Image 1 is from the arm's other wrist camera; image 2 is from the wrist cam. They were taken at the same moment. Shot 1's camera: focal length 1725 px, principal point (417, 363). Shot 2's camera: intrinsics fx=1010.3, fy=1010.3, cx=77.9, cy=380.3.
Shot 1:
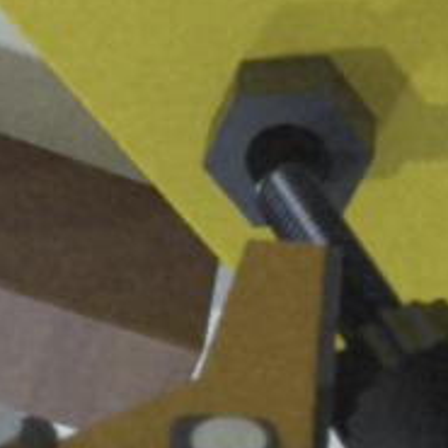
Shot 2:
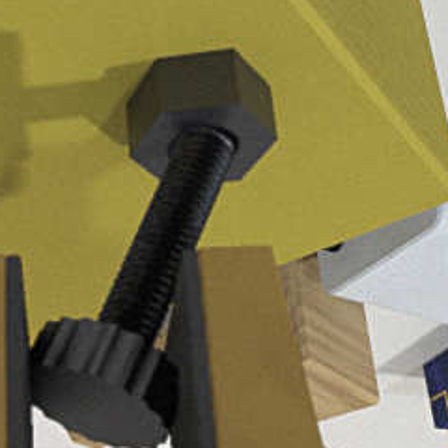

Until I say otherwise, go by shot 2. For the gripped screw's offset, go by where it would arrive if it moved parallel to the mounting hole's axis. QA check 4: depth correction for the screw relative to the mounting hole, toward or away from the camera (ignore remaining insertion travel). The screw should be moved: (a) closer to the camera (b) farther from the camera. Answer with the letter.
b

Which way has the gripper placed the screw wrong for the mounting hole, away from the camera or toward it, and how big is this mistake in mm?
Toward the camera, 2.1 mm.

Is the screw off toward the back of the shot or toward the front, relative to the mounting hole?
Toward the front

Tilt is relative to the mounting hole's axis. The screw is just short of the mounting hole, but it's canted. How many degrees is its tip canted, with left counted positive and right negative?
-24°

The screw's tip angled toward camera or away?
away

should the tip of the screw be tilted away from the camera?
no
